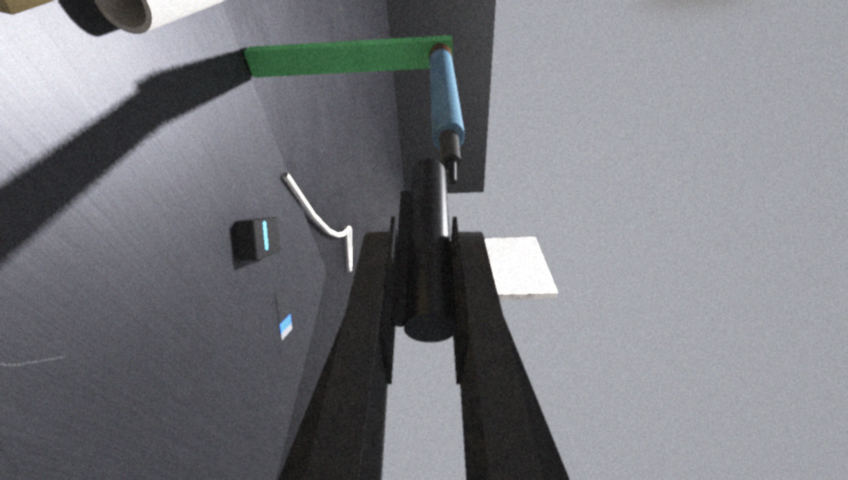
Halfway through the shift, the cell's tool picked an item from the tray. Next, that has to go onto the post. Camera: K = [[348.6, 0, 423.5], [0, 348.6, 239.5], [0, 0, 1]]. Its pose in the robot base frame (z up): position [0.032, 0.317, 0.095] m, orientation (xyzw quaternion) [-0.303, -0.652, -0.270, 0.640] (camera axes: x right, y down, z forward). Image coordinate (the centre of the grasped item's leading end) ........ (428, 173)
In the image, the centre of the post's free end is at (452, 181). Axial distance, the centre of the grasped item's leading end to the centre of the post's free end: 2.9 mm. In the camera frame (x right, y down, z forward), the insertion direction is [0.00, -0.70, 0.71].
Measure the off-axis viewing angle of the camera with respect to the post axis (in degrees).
35°
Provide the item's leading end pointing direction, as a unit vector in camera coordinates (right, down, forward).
[0.00, -0.70, 0.71]
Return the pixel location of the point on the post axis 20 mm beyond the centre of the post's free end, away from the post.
(457, 228)
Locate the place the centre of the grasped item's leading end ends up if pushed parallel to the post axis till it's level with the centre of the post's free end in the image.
(428, 167)
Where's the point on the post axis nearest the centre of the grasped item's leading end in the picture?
(453, 187)
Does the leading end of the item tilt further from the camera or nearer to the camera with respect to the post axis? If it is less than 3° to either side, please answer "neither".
neither
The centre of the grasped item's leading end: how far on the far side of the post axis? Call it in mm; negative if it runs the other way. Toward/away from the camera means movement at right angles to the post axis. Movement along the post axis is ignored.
-5
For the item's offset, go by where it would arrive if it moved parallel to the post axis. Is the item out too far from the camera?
No
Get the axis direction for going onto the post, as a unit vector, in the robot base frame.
[-1.00, 0.06, 0.00]
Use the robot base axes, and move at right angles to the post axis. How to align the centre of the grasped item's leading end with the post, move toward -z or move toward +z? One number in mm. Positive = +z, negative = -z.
7
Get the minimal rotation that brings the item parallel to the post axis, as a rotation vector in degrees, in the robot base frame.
[0, 0, 0]
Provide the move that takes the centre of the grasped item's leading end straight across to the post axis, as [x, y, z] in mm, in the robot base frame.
[0.3, 5.1, 7.0]
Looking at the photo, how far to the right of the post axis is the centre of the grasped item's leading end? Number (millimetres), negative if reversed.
-7
